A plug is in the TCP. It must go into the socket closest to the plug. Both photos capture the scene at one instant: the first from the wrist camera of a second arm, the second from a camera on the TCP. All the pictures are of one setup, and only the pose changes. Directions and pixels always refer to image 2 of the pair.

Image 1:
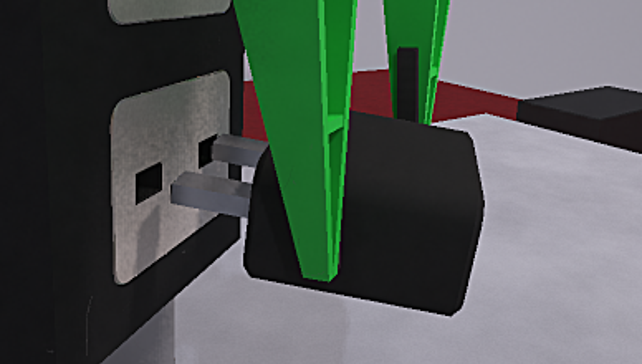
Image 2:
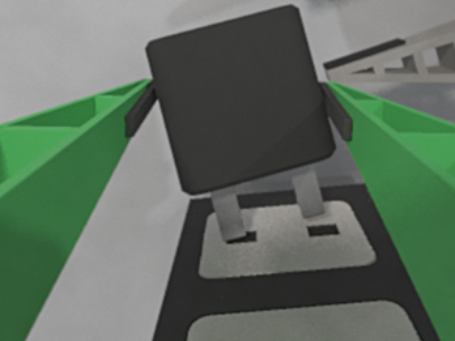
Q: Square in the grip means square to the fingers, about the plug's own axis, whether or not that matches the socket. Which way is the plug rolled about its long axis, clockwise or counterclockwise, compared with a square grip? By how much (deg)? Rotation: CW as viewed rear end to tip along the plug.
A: Counterclockwise, 2°
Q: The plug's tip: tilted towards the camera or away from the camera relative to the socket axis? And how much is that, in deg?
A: Towards, 6°
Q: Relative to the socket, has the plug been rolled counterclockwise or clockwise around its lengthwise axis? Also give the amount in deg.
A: Counterclockwise, 4°
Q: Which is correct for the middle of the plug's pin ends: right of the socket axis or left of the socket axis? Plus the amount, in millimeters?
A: Left, 2.0 mm

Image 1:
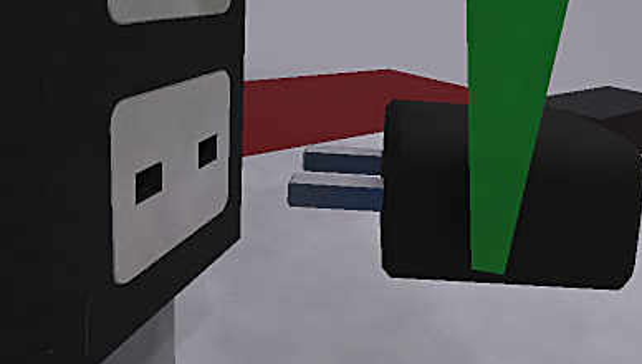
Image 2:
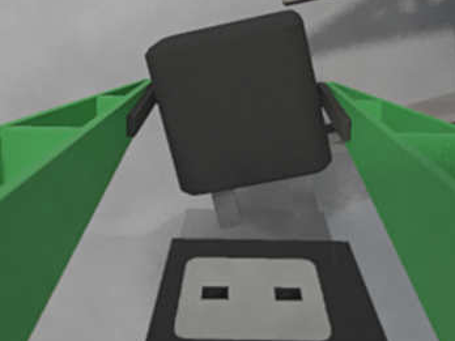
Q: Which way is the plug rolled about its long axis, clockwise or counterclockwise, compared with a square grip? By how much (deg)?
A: Clockwise, 3°
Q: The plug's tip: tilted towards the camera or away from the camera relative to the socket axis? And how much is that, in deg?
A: Away, 1°
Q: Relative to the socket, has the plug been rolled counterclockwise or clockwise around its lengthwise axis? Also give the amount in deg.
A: Clockwise, 3°
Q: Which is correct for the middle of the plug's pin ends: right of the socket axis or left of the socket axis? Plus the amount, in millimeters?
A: Right, 4.7 mm

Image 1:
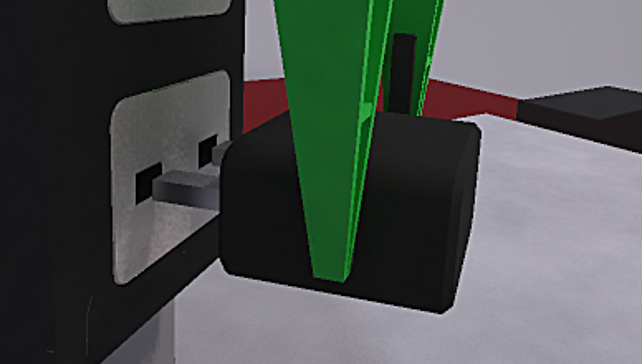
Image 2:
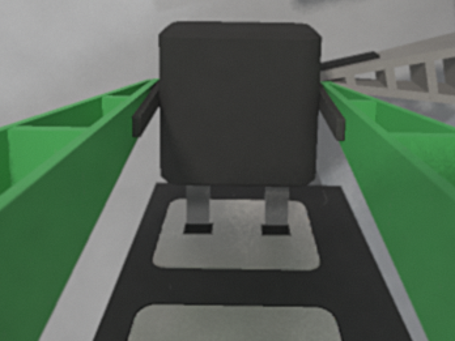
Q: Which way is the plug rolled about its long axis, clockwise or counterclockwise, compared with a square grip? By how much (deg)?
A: 0°
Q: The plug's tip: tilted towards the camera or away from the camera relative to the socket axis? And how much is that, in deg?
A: 0°
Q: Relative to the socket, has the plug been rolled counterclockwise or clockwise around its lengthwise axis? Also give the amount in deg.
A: 0°
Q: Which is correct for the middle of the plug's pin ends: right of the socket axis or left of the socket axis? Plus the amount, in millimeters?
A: 0.0 mm

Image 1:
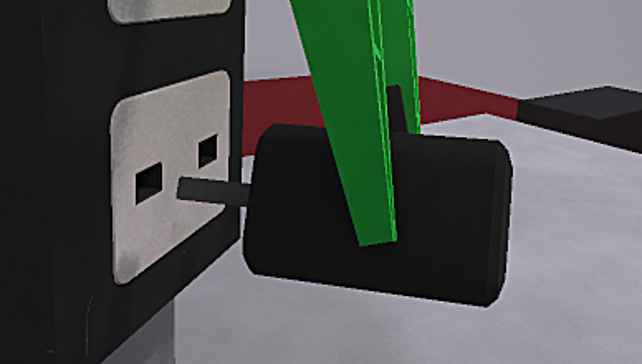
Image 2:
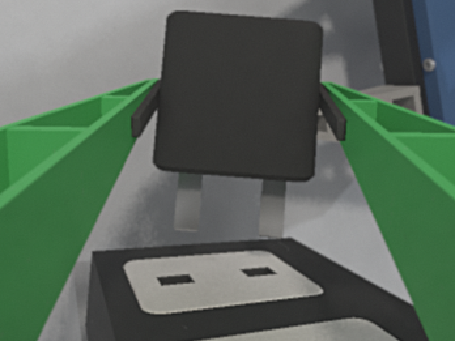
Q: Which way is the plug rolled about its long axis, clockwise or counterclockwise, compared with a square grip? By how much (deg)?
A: 0°
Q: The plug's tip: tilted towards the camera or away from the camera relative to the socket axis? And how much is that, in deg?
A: Away, 2°
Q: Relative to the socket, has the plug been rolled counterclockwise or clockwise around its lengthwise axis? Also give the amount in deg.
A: Clockwise, 22°
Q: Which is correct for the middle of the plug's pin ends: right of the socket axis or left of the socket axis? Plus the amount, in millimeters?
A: Right, 2.0 mm
